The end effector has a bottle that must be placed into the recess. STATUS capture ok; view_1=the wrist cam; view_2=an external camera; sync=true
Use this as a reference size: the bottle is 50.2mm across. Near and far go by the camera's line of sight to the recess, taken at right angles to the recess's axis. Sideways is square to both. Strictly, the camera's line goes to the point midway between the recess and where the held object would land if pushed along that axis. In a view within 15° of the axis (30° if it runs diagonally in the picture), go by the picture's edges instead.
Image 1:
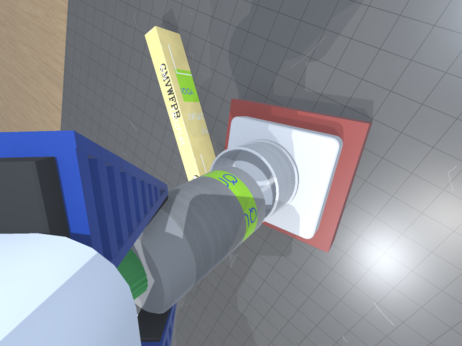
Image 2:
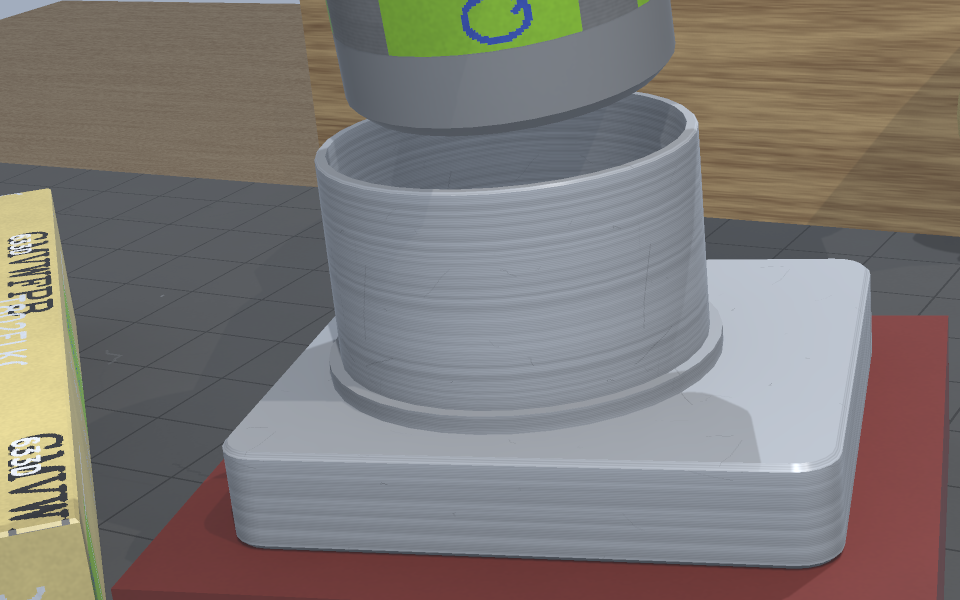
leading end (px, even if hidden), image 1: (235, 199)
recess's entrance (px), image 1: (240, 187)
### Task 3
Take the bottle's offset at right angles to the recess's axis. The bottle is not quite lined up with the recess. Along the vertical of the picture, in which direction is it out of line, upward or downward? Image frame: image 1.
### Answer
Downward
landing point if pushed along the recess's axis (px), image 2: (517, 143)
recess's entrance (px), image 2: (505, 134)
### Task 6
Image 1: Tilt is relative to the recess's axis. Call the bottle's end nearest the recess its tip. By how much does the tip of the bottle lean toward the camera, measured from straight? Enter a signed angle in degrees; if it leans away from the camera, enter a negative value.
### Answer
6°
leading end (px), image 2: (511, 78)
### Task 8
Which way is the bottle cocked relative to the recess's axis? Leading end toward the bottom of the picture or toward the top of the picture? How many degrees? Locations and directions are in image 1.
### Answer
up, 3°
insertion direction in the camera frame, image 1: [0.54, -0.21, 0.81]
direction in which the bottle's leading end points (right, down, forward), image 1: [0.59, -0.29, 0.75]
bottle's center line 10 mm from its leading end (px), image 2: (501, 15)
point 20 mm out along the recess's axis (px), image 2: (492, 8)
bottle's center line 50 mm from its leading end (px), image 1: (184, 232)
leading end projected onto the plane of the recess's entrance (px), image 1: (243, 195)
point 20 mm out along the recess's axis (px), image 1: (225, 195)
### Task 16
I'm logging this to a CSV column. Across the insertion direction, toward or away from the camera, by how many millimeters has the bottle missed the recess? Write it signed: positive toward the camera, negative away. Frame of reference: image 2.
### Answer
5.8
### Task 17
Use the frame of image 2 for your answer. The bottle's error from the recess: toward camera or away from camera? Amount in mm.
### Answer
Toward camera, 5.8 mm.
